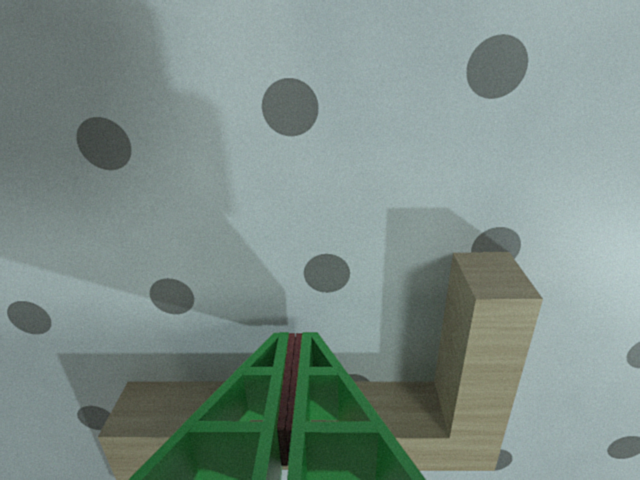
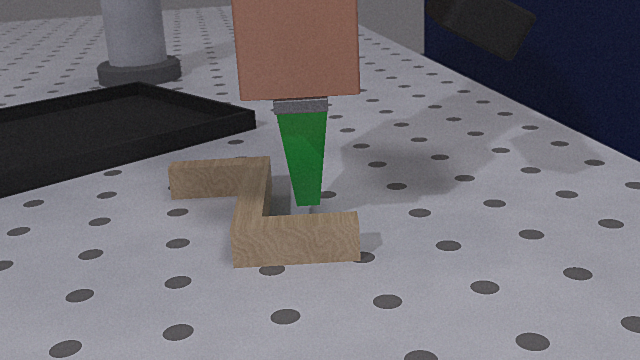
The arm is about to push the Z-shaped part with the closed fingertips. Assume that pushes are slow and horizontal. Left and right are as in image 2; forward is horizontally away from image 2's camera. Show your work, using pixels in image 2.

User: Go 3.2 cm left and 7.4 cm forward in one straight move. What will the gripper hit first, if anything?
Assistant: Path of the gripper's tip: (308, 201) to (260, 161)
Height above the table: 1.0 cm to 1.0 cm
After 4.2 cm, a finger hits the Z-shaped part at (268, 162).
Answer: The Z-shaped part
